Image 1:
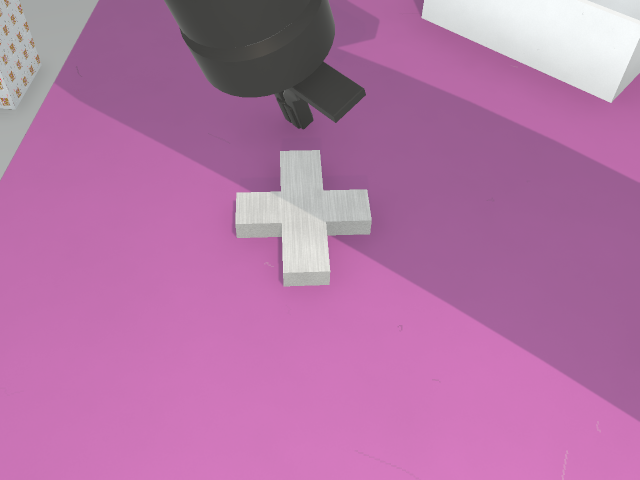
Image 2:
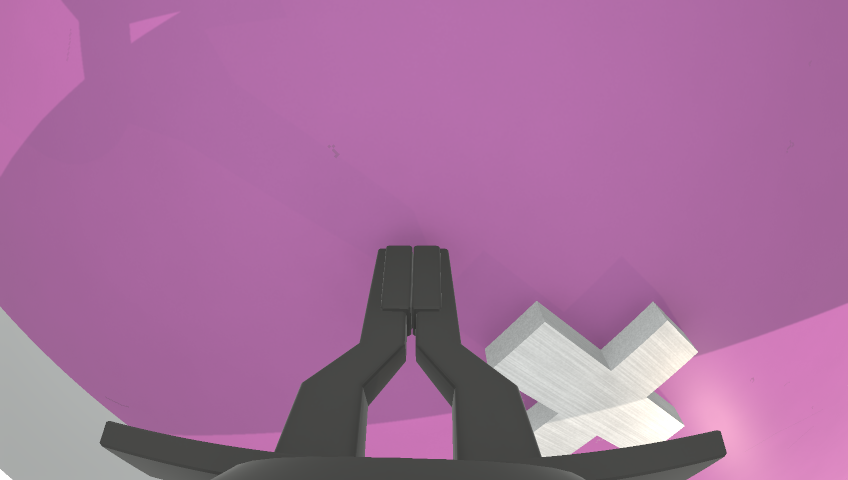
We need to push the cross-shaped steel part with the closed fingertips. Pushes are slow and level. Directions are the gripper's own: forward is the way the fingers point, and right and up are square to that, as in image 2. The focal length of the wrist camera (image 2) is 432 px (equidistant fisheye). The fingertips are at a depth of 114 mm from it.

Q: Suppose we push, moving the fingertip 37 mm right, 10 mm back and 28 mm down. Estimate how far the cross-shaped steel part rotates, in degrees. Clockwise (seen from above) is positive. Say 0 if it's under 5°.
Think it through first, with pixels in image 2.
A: The push goes from [413, 260] to [534, 347].
In image 2, it goes mostly right.
The center of mass is at [599, 394].
The push's line passes through the center of mass.
Pushing right, through the center of mass, slides it with almost no turn.
Answer: 0

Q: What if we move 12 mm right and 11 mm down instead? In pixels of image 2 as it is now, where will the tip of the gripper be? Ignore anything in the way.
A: [456, 286]

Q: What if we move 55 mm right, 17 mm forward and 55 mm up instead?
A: [641, 49]
